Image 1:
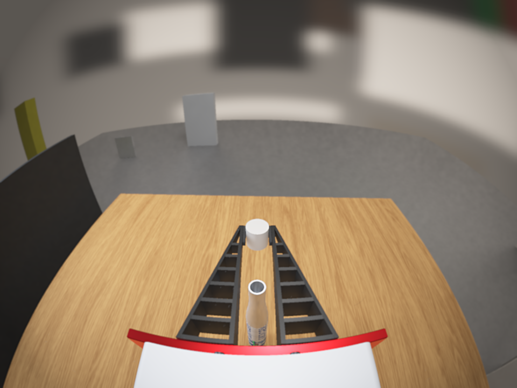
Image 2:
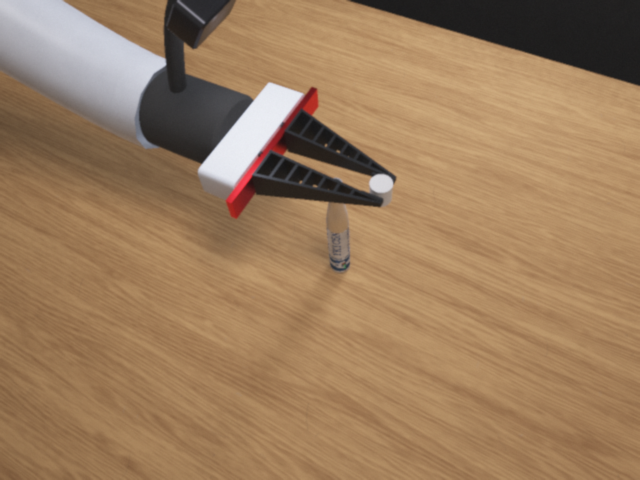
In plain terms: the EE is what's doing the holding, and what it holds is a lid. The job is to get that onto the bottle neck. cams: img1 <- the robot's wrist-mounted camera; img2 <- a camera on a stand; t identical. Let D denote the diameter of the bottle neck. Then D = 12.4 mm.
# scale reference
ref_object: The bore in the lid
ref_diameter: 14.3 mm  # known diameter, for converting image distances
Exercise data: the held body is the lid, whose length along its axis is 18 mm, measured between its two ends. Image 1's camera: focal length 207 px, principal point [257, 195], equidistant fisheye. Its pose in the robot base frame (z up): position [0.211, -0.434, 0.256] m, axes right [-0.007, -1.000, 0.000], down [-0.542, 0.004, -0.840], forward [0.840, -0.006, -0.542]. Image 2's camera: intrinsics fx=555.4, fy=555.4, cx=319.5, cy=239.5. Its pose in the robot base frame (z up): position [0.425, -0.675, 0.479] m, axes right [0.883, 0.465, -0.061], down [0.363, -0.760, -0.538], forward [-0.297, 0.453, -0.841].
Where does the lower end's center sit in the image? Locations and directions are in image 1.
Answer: [257, 242]
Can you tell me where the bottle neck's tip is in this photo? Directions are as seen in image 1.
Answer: [257, 286]
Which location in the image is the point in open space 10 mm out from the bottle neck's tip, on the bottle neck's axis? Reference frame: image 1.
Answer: [257, 279]
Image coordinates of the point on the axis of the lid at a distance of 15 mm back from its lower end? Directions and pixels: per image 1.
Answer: [257, 229]
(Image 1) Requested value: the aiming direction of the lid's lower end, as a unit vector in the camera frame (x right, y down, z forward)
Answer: [0.00, 0.84, 0.54]
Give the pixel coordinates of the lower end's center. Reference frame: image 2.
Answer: [380, 198]
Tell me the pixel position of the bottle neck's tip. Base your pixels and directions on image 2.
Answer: [335, 183]
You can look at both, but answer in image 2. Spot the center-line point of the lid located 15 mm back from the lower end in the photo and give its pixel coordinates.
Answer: [381, 185]
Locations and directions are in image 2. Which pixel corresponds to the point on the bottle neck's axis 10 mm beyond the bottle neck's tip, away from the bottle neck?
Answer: [334, 175]
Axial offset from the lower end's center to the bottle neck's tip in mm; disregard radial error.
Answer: 3.8 mm
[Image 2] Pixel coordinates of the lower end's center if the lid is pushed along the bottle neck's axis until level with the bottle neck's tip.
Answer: [380, 200]
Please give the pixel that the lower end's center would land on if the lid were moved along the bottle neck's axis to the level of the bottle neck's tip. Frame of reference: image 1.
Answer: [257, 246]
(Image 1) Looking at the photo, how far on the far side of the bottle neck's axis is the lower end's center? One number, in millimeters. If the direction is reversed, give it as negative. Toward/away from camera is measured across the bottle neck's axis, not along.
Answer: 39.5
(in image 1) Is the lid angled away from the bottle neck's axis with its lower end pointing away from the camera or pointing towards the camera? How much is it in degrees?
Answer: 0 deg
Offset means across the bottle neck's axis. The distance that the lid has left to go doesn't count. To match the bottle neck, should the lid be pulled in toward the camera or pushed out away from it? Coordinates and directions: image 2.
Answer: Pushed out
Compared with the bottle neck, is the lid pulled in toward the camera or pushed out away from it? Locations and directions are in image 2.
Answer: Pulled in
